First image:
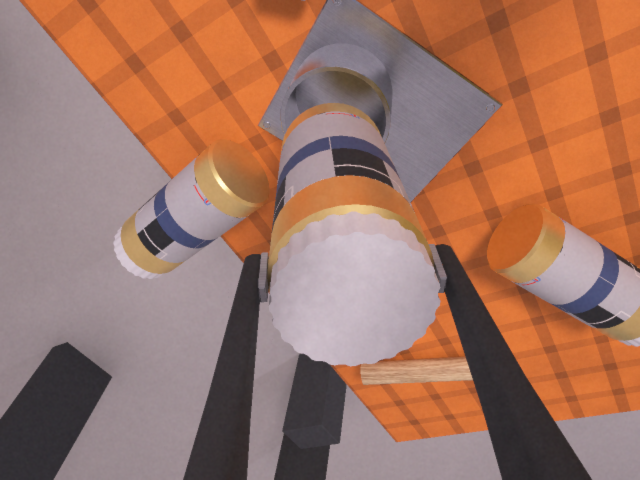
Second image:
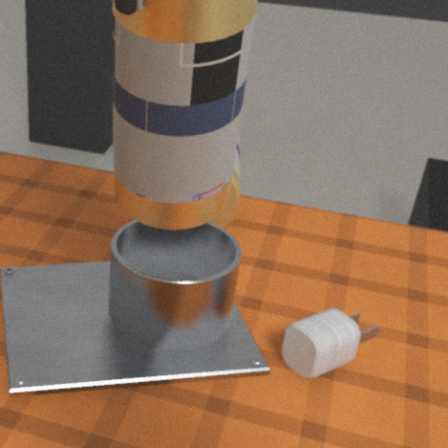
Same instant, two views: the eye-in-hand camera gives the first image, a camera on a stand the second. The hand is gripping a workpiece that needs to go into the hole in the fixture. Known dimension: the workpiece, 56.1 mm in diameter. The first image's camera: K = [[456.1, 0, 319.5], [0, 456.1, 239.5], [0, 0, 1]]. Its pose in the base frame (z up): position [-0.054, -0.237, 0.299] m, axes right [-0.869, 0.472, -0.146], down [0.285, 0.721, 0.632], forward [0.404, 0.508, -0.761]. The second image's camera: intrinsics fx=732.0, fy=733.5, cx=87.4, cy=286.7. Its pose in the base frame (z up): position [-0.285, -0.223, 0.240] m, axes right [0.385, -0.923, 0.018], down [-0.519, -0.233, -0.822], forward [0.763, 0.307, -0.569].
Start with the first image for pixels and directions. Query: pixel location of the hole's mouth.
[334, 122]
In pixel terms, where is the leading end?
[332, 152]
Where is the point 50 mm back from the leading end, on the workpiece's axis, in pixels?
[337, 192]
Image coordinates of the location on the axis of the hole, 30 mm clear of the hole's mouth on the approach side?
[327, 146]
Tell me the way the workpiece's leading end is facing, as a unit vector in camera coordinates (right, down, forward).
[-0.03, -0.53, 0.85]
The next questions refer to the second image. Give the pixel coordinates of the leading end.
[171, 193]
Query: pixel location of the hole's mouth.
[175, 246]
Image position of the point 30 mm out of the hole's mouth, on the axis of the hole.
[181, 193]
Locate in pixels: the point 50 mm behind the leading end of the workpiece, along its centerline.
[177, 105]
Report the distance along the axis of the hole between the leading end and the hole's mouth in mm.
29 mm
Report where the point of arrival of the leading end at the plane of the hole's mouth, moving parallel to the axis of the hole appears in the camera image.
[166, 243]
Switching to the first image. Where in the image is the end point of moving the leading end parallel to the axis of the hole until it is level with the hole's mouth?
[338, 129]
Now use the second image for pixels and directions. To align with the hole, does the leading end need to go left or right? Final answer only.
Right
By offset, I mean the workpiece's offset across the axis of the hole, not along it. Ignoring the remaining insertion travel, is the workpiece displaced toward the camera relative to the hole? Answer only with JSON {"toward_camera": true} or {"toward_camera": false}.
{"toward_camera": false}
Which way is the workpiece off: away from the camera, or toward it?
away
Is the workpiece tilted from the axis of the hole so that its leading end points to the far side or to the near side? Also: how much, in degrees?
Far side, 13°
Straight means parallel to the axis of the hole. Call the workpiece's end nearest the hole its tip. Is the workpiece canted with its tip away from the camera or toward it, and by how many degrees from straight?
Tip away from the camera, 13°
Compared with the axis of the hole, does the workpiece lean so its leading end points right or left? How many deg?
Right, 1°
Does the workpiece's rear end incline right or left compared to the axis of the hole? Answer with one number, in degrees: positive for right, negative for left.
-1
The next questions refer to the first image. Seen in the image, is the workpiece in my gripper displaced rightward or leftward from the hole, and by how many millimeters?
Rightward, 3 mm
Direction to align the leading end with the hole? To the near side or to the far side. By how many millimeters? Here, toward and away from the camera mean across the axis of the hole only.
Near side, 4 mm
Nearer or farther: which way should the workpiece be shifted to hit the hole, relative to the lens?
Nearer
